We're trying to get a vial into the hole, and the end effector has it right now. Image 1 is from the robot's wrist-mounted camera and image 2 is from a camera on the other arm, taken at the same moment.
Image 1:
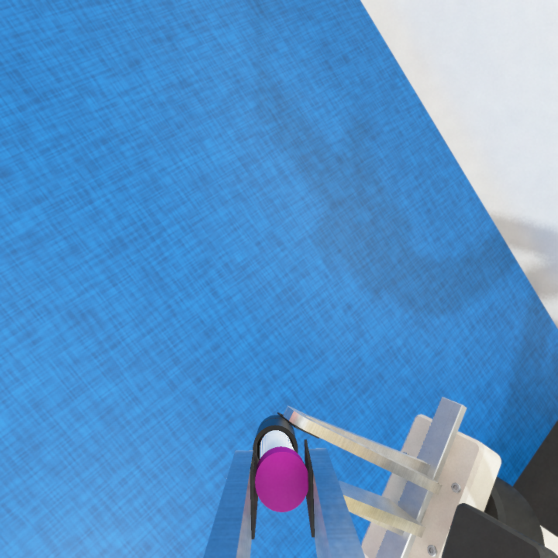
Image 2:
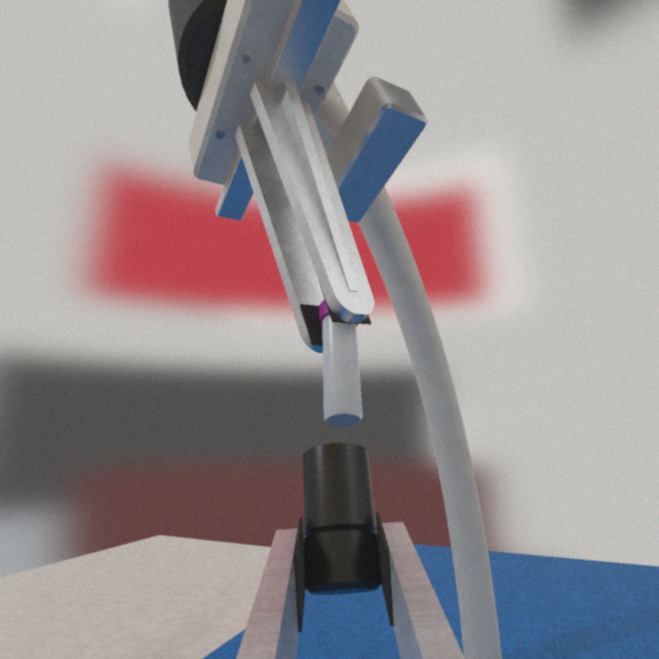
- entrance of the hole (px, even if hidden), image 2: (335, 454)
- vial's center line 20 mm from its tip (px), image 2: (340, 356)
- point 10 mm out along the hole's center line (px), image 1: (275, 456)
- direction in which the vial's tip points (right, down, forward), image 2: [0.02, 0.83, -0.56]

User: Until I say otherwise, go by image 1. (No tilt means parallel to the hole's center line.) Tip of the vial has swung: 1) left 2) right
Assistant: 1

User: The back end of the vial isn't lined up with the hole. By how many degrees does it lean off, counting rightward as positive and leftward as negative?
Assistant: +3°
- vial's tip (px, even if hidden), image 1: (275, 446)

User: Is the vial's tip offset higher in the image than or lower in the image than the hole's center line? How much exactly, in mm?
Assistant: 3 mm higher

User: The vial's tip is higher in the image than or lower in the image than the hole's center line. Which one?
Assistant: higher
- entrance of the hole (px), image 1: (275, 449)
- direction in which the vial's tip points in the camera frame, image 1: [-0.05, 0.26, 0.97]
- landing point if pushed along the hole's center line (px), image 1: (275, 440)
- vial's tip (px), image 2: (343, 420)

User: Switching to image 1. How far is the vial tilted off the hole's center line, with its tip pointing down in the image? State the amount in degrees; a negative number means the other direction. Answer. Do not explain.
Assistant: 1
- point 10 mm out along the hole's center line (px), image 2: (333, 417)
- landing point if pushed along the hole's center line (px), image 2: (346, 455)
